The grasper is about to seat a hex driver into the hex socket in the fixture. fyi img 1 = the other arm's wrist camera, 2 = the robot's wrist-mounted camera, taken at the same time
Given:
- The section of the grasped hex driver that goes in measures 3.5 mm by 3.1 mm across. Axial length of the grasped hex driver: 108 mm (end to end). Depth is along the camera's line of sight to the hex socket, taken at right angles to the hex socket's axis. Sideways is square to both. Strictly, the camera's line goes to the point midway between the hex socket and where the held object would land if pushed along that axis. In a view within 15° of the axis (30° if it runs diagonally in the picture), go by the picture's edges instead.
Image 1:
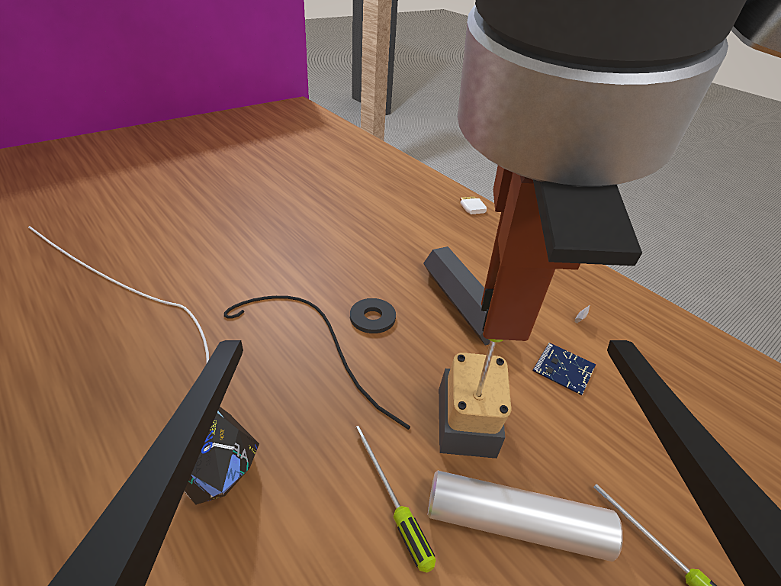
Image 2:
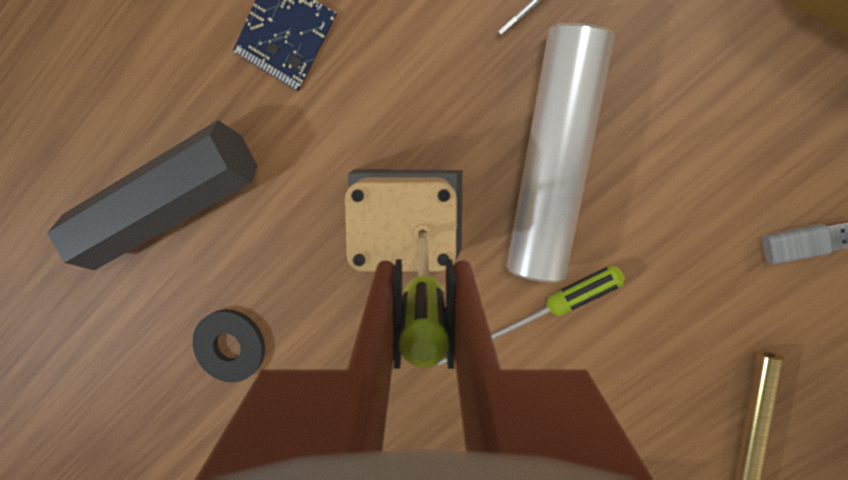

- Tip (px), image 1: (478, 393)
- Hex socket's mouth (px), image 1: (479, 394)
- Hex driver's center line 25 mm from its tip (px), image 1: (483, 375)
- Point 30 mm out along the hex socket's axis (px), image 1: (488, 372)
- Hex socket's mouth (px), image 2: (422, 233)
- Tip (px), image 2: (423, 236)
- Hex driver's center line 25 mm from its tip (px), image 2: (423, 252)
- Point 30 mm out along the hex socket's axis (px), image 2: (423, 247)
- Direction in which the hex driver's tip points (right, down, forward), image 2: [0.00, -0.25, 0.97]
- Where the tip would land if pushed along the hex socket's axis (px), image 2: (423, 235)
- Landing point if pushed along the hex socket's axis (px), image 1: (478, 394)

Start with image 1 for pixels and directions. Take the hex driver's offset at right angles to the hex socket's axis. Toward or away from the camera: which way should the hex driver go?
Away from the camera

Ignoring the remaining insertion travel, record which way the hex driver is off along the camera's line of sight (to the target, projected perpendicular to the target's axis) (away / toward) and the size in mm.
Toward, 1 mm

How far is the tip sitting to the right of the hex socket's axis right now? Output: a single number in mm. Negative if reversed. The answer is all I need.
0

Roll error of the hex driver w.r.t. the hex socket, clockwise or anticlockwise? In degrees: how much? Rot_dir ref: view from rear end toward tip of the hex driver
Unclear from this view: probably between 14° clockwise and 15° anticlockwise. I'd look again from closer, or from another side.

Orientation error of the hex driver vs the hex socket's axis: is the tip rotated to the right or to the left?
Right

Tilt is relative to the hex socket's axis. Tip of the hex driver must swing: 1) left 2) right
1

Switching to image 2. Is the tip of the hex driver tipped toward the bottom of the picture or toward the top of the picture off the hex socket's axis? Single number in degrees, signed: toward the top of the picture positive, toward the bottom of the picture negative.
4

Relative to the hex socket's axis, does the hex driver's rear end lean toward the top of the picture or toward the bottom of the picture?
Down
